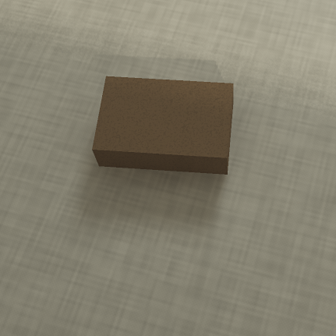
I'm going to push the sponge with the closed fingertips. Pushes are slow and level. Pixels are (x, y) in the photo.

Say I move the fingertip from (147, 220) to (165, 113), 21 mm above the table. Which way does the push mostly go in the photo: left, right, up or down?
up

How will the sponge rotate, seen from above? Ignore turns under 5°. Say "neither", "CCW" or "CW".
neither
